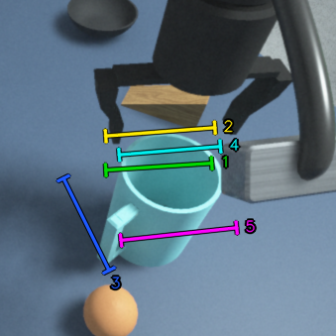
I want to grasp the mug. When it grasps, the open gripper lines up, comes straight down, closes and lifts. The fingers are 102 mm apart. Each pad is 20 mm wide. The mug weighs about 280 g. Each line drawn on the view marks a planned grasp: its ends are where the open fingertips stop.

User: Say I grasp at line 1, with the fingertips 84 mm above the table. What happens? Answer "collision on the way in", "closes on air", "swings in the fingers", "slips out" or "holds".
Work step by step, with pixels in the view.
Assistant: Open fingertips: (105, 170) and (211, 163)
Way in: clear.
The fingers overlap it by 20 mm from their tips.
Width at the pads: 82 mm
Once gripped, the pads press on it about 5° from head-on.
Weight: about 280 g
Center of mass: (151, 211), 25 mm horizontally from the middle of where it's gripped
The pads can hold that.
Answer: holds
